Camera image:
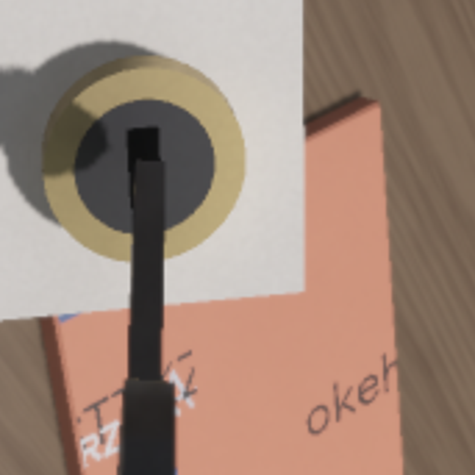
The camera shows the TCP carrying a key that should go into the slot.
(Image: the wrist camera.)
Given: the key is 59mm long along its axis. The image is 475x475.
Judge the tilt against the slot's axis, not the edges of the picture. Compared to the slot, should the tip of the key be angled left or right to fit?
Left.
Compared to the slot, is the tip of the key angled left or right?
Right.
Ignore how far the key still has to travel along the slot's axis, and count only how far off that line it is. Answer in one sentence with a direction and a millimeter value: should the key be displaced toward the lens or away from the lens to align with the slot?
It should be displaced 1.4 mm away from the lens.
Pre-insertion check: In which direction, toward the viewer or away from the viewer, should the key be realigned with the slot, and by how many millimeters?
Away from the viewer, 1.4 mm
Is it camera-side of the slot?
Yes.
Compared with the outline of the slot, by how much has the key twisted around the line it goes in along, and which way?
Clockwise, 5°.
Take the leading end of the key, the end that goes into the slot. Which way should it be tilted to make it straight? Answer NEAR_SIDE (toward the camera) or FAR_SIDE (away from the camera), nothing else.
FAR_SIDE
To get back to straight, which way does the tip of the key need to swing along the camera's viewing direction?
Away from the camera
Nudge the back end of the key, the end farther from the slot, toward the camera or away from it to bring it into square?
Toward the camera
